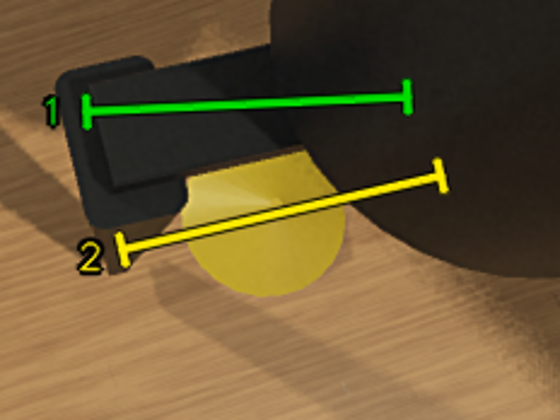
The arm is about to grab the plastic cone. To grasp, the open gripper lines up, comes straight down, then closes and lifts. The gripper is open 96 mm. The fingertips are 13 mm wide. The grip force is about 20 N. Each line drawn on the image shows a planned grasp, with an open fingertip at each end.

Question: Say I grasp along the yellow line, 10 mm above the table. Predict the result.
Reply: It slips out of the fingers as they lift.
